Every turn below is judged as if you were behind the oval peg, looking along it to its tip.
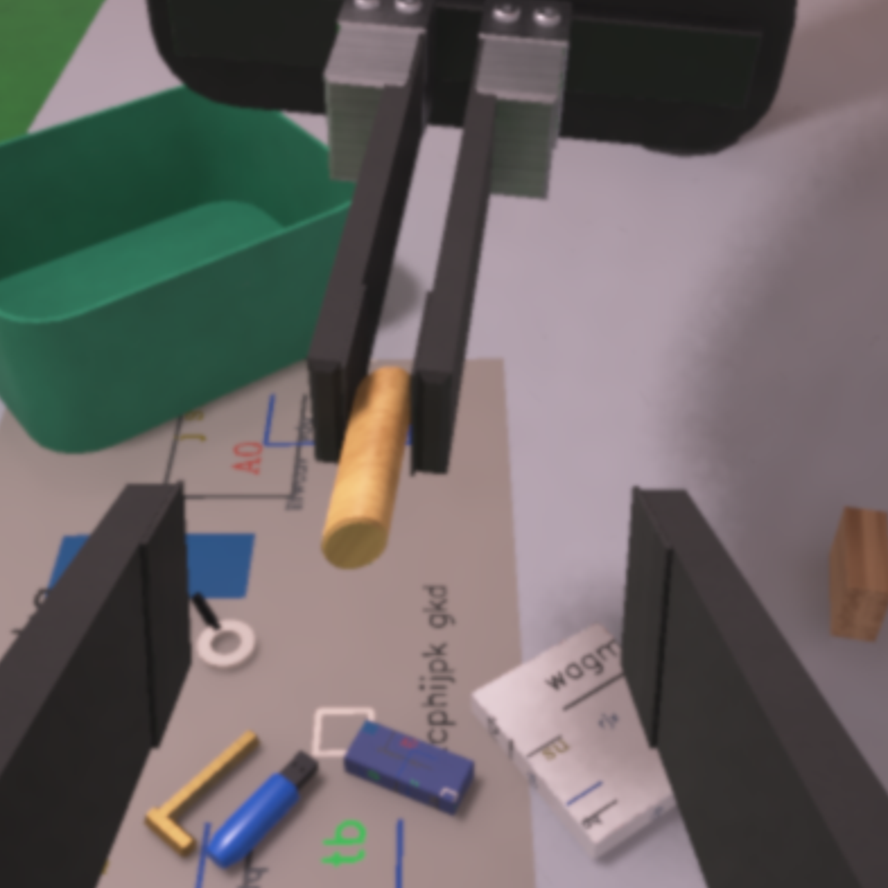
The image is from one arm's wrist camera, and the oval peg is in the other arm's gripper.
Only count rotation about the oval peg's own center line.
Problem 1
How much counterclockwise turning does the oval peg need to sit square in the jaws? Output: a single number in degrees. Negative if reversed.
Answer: -25

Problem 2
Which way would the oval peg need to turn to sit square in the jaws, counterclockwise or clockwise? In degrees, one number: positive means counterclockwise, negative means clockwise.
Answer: -25
